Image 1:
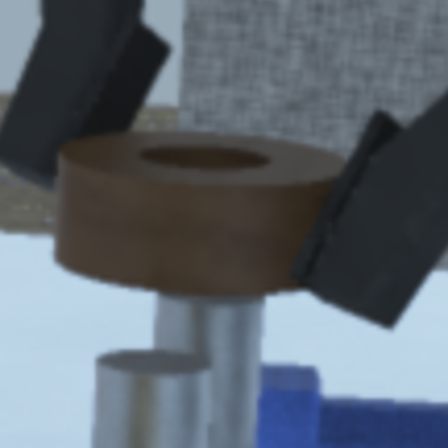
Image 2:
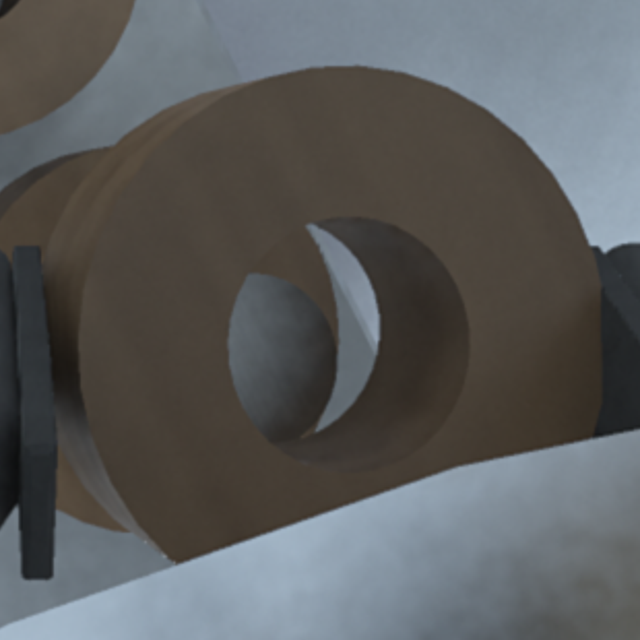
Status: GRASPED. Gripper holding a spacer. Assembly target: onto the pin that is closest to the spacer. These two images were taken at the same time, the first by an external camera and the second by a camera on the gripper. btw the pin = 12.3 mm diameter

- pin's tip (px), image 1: [210, 293]
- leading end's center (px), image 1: [197, 266]
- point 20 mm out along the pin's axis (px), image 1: [221, 121]
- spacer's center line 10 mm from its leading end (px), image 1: [203, 179]
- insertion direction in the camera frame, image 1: [-0.03, 0.96, 0.28]
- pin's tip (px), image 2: [252, 363]
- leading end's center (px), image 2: [273, 329]
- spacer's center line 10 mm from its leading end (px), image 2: [333, 341]
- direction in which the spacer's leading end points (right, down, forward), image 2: [-0.17, 0.03, 0.99]
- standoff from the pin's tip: 3.6 mm
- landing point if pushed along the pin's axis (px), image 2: [254, 325]
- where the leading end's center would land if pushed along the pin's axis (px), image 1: [195, 296]
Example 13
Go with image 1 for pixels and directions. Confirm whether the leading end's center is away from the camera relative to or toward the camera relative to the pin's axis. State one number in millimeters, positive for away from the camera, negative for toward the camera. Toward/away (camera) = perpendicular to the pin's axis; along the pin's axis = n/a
-2.0
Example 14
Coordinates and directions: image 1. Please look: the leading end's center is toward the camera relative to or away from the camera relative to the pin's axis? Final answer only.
toward
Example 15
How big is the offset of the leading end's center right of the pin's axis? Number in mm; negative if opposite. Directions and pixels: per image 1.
-1.6
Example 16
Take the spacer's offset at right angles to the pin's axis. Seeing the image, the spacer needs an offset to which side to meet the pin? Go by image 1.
The right
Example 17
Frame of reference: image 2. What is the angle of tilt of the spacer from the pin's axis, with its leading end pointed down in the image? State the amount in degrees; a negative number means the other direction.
0.0
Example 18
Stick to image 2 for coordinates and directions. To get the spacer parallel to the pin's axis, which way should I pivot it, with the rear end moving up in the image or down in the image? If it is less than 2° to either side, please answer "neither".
neither
